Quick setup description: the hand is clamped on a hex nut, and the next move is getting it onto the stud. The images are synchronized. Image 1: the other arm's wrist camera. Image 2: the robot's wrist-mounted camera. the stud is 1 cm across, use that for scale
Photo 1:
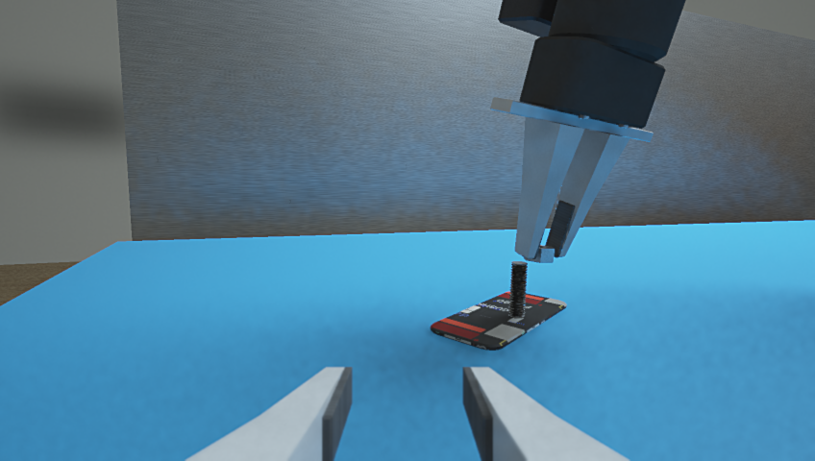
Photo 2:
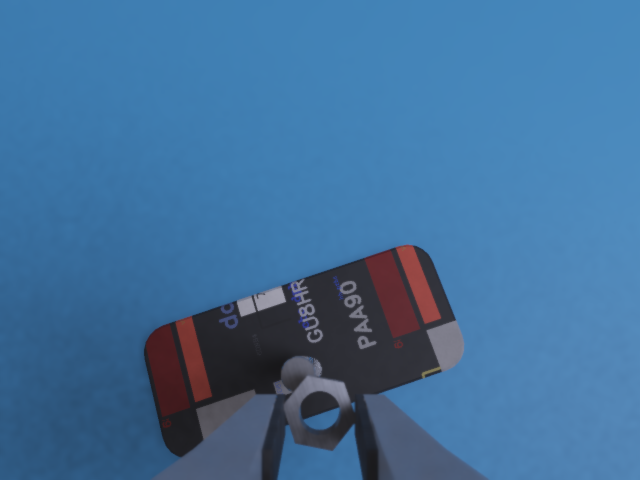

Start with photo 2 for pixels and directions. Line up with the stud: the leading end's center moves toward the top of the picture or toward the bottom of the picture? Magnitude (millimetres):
8.6 mm up
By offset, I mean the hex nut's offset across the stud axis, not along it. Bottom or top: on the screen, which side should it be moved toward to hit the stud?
top
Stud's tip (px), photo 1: (519, 262)
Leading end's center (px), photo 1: (537, 260)
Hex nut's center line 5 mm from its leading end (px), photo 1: (538, 252)
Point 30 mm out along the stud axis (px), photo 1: (522, 213)
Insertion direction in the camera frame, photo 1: [-0.02, 0.99, 0.13]
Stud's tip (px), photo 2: (298, 374)
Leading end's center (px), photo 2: (319, 408)
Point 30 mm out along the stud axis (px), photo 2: (284, 379)
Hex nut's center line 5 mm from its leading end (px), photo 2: (319, 411)
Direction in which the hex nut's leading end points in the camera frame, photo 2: [0.00, 0.23, 0.97]
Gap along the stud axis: 2.4 mm
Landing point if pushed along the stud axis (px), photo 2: (320, 407)
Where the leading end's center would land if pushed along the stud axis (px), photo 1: (537, 264)
